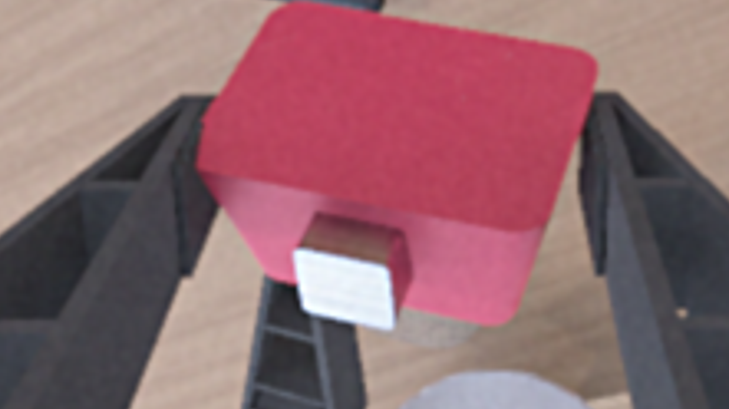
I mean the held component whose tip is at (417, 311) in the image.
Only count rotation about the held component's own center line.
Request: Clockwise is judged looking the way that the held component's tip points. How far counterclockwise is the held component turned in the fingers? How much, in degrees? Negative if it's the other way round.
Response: -17
